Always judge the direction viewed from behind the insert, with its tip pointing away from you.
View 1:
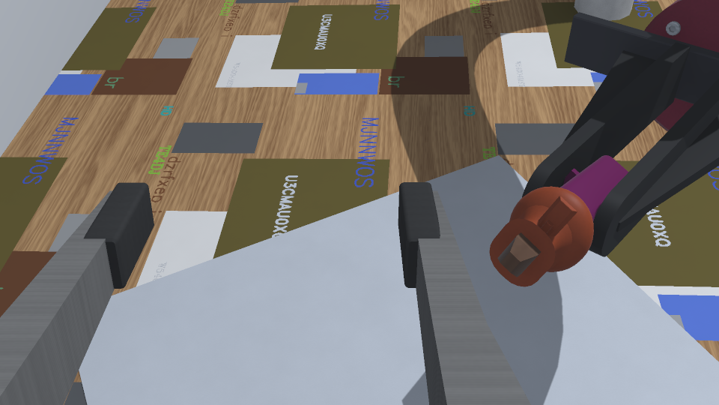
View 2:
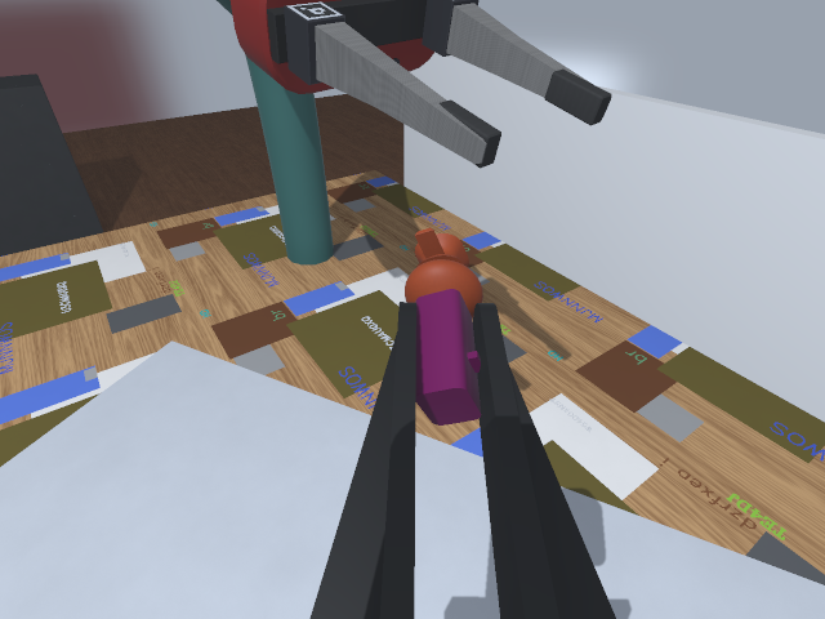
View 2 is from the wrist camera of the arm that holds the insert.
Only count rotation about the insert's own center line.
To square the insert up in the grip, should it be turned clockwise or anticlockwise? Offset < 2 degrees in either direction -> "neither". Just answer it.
clockwise
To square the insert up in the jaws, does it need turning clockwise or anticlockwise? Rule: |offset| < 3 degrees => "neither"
clockwise
